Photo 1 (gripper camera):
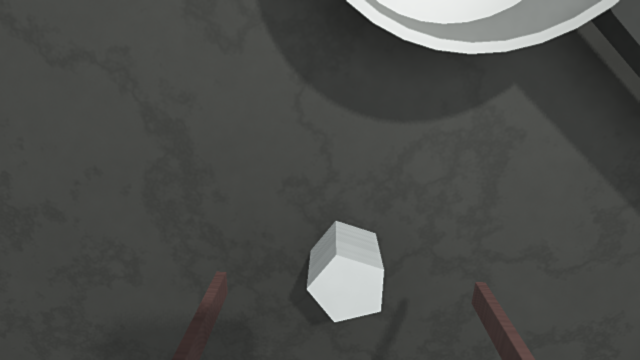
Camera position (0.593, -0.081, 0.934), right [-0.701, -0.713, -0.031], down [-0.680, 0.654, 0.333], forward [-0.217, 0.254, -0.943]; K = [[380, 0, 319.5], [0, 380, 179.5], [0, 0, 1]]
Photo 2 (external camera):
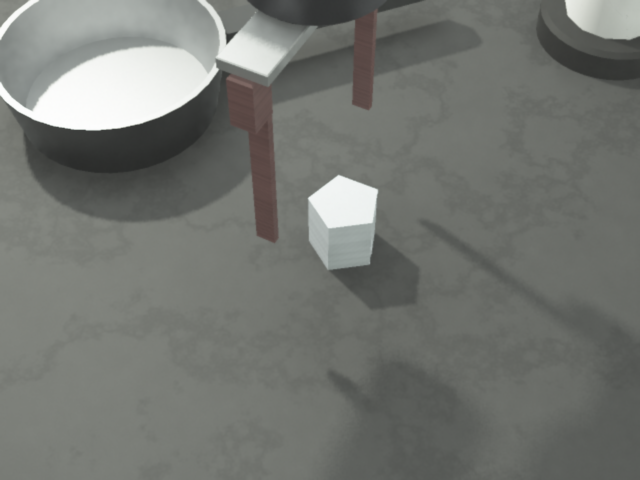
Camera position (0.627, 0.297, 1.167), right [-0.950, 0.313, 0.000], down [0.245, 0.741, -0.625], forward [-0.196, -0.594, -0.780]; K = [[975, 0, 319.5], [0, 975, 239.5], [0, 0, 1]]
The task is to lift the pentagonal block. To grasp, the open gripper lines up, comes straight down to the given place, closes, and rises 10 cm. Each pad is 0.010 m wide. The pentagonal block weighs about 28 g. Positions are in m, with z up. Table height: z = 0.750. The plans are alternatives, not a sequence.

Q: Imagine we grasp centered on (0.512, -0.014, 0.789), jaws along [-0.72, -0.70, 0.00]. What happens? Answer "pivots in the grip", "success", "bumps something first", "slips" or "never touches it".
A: never touches it

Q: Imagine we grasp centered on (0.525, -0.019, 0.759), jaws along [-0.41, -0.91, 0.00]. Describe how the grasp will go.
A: It slips out as the fingers close.

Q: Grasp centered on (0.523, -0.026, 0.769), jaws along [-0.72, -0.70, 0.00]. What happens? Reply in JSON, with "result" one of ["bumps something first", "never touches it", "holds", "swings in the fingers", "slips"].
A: {"result": "slips"}

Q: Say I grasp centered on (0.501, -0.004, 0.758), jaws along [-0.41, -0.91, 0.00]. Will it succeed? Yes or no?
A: Yes

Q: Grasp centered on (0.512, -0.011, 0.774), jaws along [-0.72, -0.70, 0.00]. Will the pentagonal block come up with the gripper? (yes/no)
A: yes

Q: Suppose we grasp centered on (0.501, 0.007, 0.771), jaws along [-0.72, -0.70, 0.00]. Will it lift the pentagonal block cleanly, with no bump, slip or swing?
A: No

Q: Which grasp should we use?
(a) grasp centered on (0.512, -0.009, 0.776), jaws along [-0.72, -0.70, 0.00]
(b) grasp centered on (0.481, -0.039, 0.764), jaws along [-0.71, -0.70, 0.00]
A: (a)

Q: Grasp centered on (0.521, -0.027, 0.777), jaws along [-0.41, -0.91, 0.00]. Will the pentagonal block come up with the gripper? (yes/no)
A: no

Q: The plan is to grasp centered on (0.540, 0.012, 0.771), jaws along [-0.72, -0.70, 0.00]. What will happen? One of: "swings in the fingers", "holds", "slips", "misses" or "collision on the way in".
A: collision on the way in

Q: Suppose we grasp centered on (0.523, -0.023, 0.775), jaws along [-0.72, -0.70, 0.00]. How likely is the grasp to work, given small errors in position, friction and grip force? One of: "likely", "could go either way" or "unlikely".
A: could go either way
